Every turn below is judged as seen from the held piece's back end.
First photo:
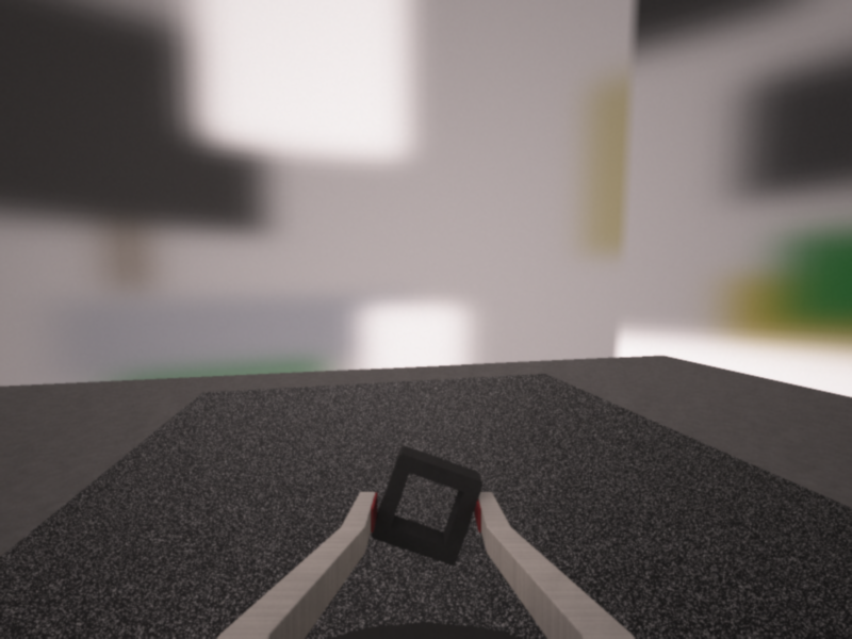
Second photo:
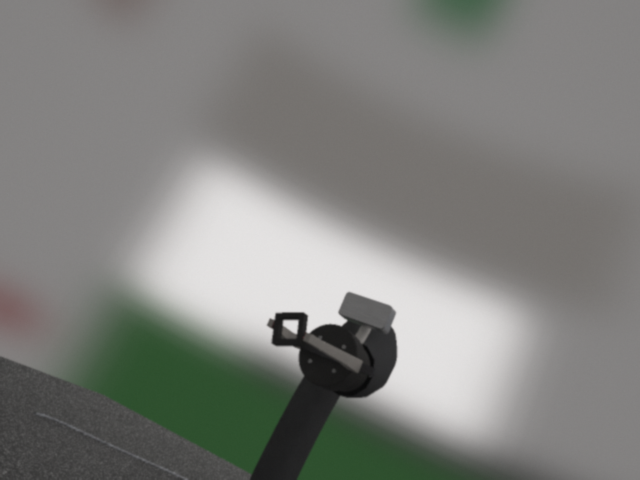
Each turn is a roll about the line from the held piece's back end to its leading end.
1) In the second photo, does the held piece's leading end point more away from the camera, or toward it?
Toward

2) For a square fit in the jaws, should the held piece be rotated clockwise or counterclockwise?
Counterclockwise

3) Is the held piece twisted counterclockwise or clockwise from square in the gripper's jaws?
Clockwise

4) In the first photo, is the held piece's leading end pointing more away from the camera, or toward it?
Away
